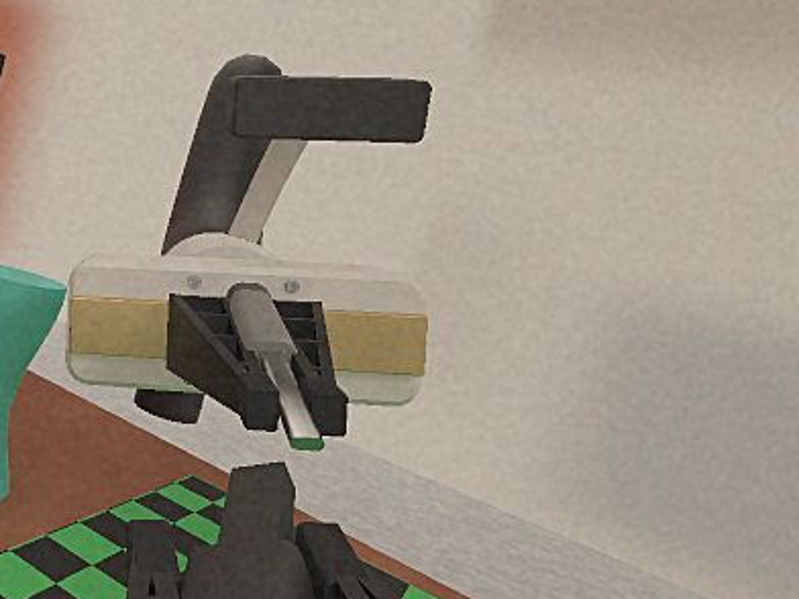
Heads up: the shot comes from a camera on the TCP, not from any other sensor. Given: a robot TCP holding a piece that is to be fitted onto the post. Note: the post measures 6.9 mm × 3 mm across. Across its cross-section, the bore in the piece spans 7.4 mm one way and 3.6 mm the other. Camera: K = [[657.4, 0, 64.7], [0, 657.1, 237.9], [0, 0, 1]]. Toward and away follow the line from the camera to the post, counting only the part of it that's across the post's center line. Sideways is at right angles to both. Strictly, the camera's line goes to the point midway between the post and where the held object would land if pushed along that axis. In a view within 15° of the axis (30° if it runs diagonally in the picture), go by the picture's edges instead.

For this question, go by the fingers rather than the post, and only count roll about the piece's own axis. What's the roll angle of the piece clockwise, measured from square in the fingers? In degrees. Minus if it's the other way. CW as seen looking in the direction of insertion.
-26
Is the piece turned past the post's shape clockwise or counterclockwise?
counterclockwise
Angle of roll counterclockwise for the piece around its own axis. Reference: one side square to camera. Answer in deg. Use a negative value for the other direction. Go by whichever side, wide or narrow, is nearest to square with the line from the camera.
+25
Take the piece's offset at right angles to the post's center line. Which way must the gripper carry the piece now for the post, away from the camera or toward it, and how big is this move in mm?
Toward the camera, 2.8 mm.
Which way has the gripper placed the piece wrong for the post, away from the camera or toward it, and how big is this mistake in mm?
Away from the camera, 2.8 mm.
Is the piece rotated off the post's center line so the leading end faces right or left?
Right
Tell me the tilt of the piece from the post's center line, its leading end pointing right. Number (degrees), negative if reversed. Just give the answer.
+15
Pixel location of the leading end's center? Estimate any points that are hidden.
(263, 478)
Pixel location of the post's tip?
(307, 443)
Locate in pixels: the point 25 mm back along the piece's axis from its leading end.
(250, 577)
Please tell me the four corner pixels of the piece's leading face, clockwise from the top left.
(230, 467), (284, 460), (296, 489), (243, 495)
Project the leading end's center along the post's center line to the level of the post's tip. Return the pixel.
(260, 467)
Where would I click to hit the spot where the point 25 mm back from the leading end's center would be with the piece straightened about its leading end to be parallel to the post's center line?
(286, 569)
